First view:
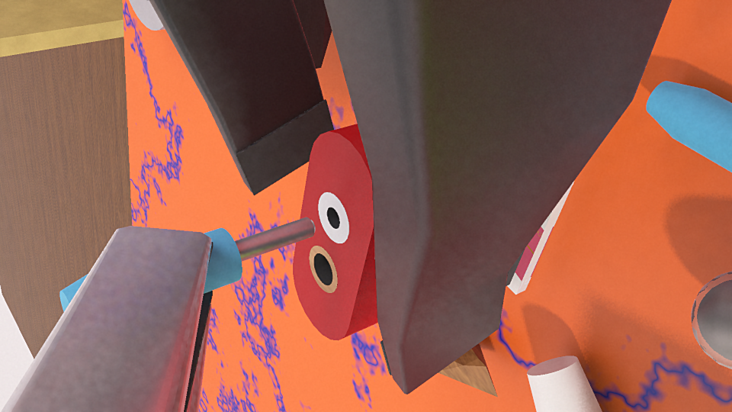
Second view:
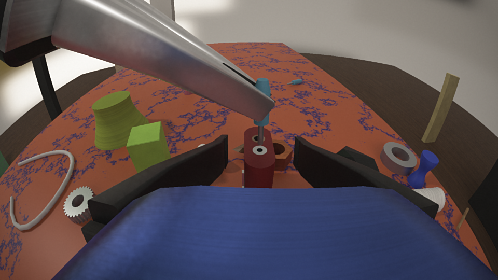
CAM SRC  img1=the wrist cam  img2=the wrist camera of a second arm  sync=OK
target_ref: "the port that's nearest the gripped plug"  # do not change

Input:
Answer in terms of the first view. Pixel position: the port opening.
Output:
x=333, y=217
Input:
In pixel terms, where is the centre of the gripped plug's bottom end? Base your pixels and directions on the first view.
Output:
x=311, y=226
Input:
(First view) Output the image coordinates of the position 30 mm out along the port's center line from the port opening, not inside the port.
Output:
x=193, y=266
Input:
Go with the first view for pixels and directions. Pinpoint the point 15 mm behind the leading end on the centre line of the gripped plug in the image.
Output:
x=243, y=249
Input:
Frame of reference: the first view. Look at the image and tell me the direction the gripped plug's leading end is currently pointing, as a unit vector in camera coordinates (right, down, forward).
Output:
[0.80, -0.28, 0.53]
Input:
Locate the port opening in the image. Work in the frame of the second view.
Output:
x=259, y=150
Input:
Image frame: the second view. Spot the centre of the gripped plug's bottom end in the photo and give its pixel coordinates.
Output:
x=260, y=144
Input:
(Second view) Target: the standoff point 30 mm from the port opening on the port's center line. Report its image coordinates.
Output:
x=261, y=113
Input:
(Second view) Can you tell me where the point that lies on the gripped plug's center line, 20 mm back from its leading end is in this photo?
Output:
x=261, y=119
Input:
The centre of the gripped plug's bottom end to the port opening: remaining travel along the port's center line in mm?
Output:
5.0 mm
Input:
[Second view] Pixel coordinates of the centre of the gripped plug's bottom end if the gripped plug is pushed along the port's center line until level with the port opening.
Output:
x=260, y=149
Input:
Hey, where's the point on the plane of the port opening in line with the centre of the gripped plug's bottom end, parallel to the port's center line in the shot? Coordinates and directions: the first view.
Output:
x=332, y=218
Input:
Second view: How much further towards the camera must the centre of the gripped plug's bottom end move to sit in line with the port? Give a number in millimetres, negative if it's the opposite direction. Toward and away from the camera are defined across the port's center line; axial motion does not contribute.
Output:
0.5
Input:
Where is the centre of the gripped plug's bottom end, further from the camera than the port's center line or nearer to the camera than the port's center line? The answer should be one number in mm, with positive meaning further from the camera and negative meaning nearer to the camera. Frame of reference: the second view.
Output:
0.5
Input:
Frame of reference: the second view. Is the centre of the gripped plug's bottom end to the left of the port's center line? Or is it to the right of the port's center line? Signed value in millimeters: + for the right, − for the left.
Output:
0.2
